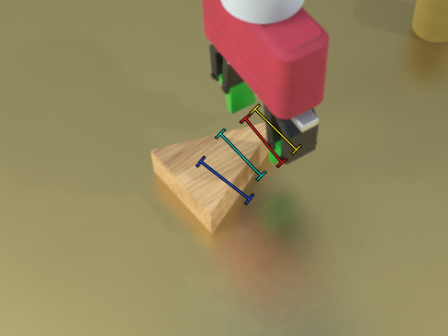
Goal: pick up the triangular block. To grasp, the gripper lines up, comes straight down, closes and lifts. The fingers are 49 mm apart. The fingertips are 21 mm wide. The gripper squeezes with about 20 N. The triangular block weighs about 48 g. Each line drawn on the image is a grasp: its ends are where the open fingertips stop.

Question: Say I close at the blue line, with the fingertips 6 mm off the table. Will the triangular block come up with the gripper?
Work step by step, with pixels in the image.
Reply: Open fingertips: (200, 161) and (249, 199)
Way in: a finger hits the triangular block at (183, 149).
Answer: No.
